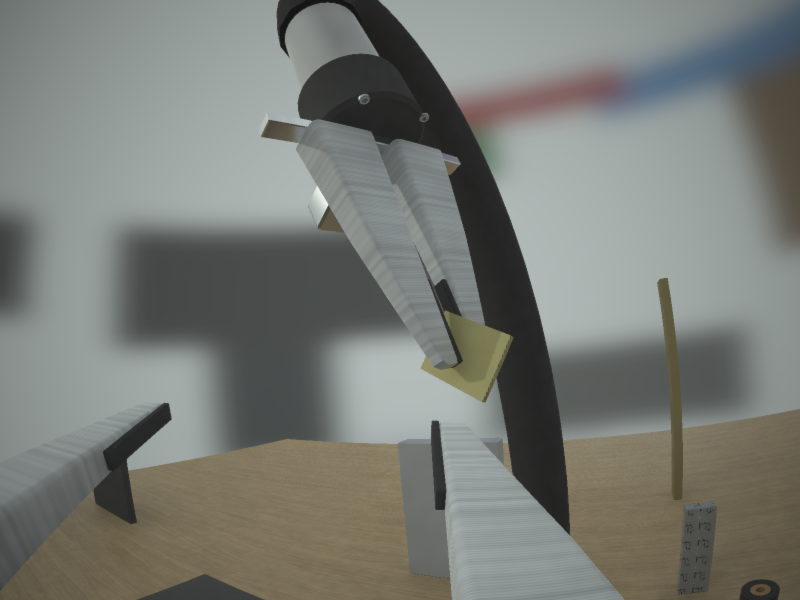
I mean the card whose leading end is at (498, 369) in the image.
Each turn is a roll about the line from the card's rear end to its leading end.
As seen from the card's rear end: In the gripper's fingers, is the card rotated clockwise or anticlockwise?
anticlockwise
